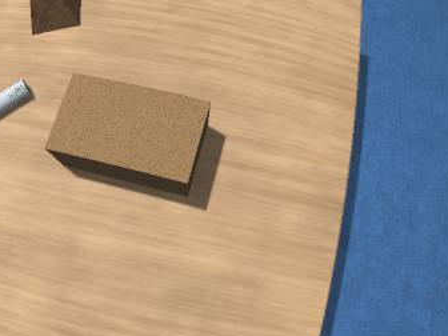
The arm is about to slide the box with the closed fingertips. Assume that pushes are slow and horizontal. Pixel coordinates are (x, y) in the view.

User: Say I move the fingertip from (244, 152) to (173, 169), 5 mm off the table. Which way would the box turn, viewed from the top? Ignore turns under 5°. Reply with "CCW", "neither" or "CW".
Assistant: CW
